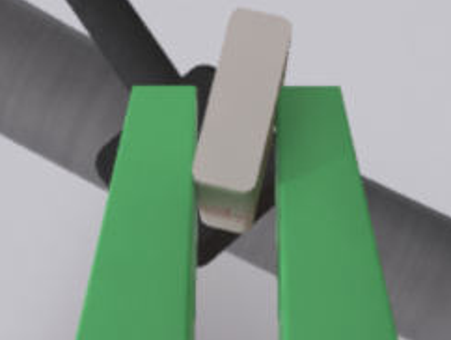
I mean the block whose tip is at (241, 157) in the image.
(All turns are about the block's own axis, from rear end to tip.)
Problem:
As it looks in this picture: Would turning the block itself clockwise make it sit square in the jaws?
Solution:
no

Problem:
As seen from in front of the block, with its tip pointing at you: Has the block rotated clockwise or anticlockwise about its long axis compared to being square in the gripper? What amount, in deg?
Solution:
anticlockwise, 13°

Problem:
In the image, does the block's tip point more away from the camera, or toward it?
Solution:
away
